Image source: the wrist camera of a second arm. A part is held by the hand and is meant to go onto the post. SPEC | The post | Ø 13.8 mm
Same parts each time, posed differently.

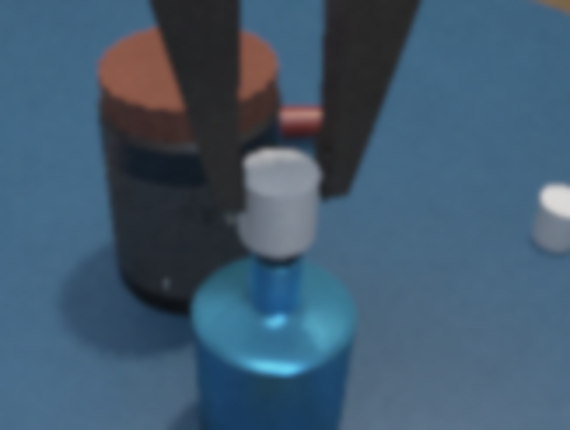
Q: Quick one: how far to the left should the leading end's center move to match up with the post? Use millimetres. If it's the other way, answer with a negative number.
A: 0.0
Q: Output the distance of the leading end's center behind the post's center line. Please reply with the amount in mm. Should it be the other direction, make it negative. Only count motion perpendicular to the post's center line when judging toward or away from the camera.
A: 0.0
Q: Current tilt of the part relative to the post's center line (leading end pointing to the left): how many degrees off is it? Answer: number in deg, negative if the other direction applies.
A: 0
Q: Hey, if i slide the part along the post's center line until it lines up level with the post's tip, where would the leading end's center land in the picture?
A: [277, 253]

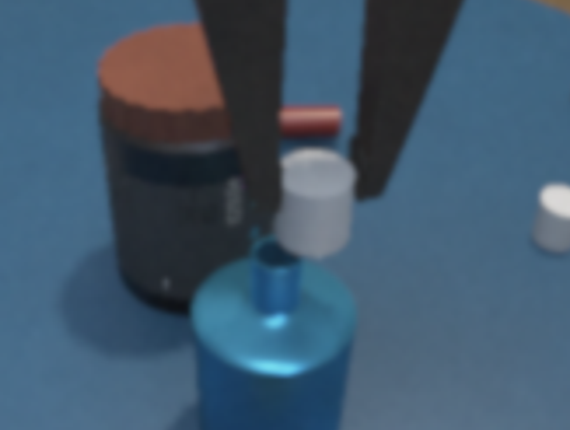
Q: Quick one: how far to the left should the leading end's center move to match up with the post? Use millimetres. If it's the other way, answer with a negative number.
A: 8.8
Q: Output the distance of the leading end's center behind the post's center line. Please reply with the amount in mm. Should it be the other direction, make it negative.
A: 2.4
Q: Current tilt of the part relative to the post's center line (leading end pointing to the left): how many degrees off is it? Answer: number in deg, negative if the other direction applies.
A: -1
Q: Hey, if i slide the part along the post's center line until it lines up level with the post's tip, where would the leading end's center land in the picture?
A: [311, 248]

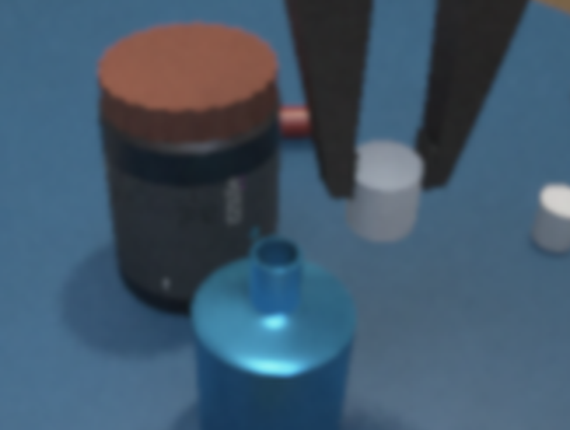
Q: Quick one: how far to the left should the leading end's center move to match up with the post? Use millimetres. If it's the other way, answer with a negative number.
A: 26.5
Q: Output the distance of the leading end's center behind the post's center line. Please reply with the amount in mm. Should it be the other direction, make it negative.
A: 16.8
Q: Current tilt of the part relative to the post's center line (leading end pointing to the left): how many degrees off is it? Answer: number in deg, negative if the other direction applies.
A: -2
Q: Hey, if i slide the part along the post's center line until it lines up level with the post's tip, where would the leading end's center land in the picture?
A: [379, 221]

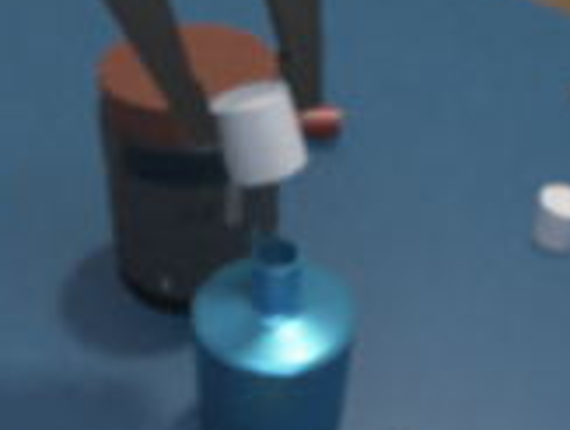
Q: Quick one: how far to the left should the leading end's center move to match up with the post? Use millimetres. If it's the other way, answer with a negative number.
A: -2.7
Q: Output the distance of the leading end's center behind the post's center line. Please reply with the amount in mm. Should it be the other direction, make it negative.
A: 4.0
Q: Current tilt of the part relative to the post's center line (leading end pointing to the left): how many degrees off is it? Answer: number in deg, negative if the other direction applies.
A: -16
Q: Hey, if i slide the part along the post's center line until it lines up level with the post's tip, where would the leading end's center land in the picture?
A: [267, 242]

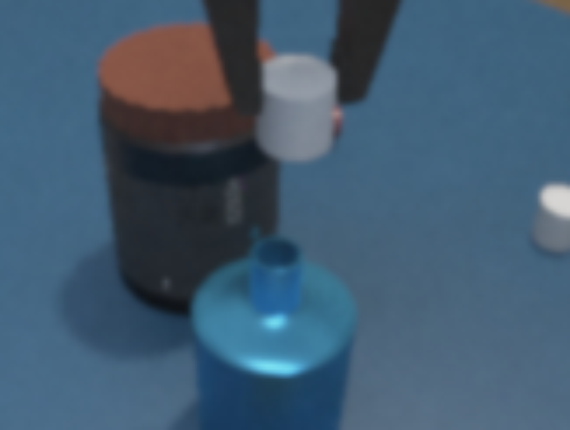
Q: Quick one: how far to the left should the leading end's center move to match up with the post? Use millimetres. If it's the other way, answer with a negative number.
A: 3.4
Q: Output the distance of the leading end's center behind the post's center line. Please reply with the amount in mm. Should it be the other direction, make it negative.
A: 15.5
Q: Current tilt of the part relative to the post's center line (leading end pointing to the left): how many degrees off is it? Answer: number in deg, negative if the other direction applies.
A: 0
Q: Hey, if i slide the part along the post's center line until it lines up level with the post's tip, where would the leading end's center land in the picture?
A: [291, 215]

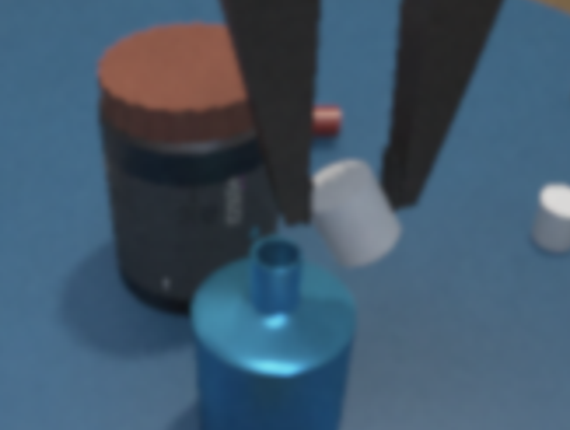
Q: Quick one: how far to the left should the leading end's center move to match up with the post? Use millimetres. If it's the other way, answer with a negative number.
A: 22.6
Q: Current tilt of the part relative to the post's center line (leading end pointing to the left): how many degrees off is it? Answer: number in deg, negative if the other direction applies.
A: -29
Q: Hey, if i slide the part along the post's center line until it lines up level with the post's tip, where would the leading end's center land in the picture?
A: [364, 255]
